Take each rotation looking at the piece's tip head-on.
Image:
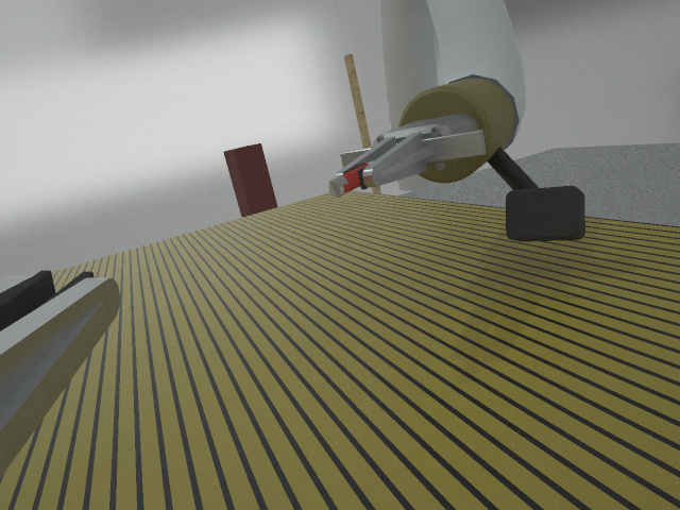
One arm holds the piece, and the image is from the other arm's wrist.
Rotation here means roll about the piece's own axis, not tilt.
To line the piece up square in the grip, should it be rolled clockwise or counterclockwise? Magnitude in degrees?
13° clockwise
